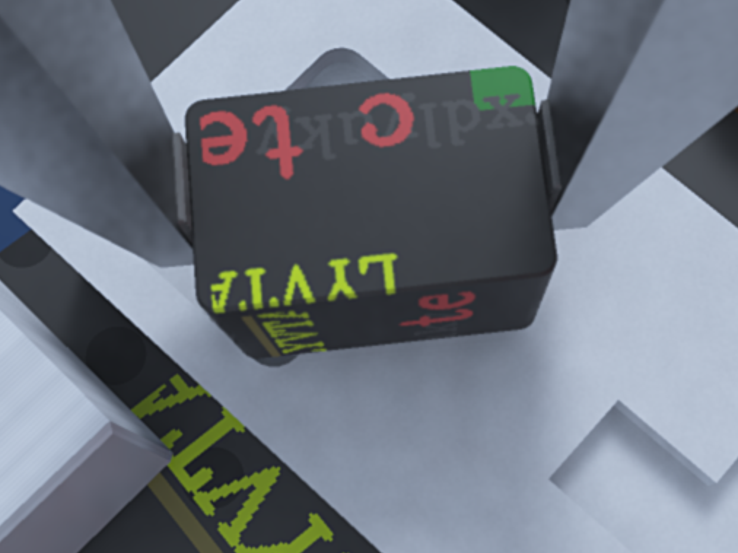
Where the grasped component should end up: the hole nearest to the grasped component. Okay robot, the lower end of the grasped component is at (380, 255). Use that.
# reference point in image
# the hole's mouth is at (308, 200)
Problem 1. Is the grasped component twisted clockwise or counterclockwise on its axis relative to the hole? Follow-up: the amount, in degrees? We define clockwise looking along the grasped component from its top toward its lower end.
42 degrees clockwise
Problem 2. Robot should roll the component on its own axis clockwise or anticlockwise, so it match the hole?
anticlockwise
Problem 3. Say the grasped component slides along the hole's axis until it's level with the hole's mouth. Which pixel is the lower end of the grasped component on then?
(380, 260)
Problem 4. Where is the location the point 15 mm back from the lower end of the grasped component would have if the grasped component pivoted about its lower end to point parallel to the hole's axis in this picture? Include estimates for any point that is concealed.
(374, 210)
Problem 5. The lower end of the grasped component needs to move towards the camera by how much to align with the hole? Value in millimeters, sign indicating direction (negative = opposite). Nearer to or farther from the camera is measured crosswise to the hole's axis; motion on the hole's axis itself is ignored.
-12.1
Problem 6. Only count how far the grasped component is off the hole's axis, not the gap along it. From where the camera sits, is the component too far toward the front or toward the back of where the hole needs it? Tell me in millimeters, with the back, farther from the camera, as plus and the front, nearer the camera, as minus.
-12.1 mm
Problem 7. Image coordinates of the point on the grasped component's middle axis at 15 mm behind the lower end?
(372, 212)
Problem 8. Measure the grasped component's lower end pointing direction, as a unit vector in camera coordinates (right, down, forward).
[0.02, 0.17, 0.99]
